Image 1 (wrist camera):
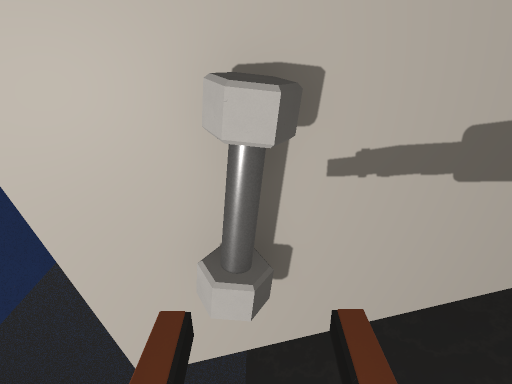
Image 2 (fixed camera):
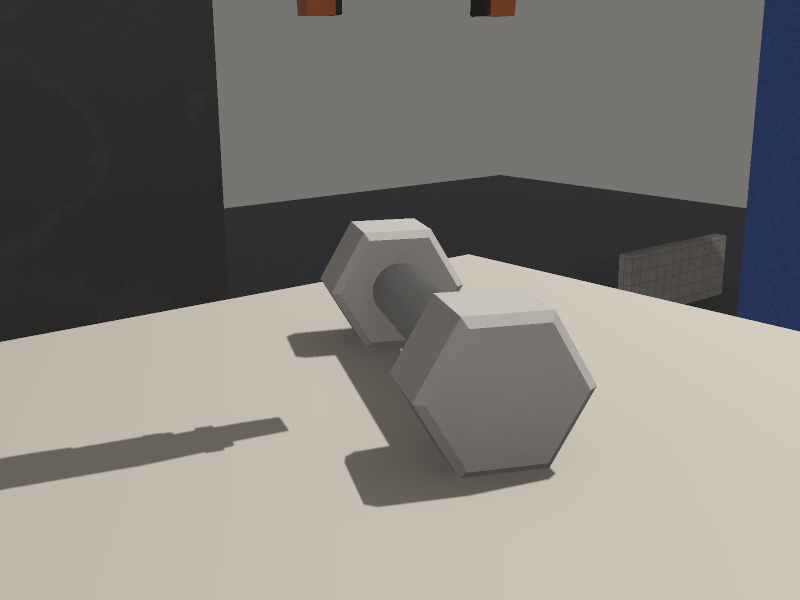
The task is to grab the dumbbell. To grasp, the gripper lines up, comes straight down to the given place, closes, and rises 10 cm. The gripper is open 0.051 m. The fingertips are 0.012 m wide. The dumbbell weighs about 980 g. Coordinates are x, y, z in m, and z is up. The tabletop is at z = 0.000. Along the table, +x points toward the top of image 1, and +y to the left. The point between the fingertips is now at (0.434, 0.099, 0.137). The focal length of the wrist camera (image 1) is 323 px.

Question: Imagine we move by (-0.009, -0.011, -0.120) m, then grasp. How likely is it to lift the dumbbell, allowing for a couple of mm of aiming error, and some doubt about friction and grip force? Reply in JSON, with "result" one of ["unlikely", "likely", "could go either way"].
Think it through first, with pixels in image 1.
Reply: Open fingertips: (238, 200) and (309, 199)
Their height above the table: 0.017 m
Way in: a finger hits the dumbbell at (236, 221).
Answer: {"result": "unlikely"}

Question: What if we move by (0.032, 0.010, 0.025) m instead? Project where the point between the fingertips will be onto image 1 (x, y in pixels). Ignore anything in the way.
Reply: (225, 307)

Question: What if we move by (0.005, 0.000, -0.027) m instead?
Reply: (260, 265)

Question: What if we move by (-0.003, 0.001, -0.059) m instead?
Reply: (258, 239)

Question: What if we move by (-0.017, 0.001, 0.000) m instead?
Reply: (259, 353)

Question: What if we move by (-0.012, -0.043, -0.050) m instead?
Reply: (340, 263)

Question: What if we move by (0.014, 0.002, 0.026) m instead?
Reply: (257, 359)

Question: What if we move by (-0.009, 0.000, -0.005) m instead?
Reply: (260, 328)
